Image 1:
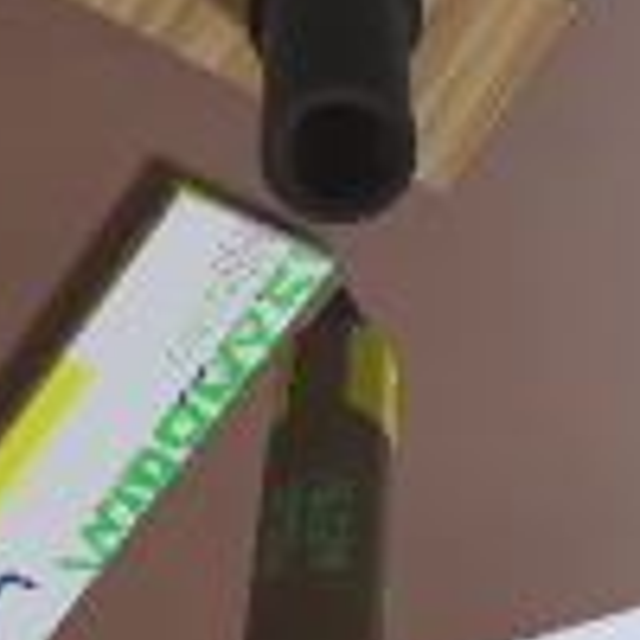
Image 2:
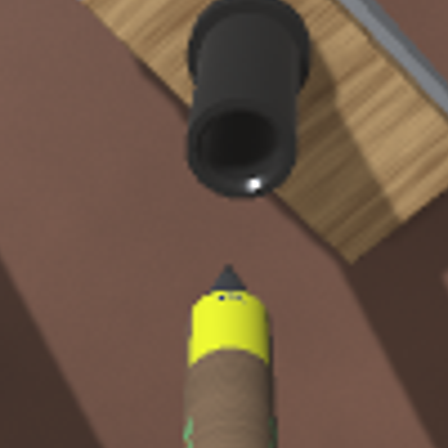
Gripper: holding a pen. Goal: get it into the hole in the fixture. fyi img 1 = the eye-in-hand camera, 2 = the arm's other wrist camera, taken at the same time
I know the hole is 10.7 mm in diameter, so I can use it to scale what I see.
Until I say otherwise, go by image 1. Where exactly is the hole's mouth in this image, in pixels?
(338, 155)
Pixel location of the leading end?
(342, 290)
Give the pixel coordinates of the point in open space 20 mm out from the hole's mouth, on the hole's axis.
(341, 257)
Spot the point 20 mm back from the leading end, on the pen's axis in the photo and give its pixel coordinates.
(332, 421)
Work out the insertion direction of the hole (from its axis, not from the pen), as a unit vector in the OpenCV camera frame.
[0.02, -0.45, 0.90]
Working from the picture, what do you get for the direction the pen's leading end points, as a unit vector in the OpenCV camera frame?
[0.07, -0.44, 0.89]
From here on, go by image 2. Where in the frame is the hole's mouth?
(241, 149)
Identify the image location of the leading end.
(228, 268)
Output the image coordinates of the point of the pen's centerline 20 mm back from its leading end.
(229, 361)
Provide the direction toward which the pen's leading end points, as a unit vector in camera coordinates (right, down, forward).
[-0.03, -0.46, 0.89]
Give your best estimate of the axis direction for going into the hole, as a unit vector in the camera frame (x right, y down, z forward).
[0.02, -0.45, 0.90]
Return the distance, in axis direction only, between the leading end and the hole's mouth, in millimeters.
29.4
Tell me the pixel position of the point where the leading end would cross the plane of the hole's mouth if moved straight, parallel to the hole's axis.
(237, 162)
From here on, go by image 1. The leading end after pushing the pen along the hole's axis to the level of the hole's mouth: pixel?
(337, 136)
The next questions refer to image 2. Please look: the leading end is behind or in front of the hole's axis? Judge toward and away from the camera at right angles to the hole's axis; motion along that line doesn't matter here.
behind
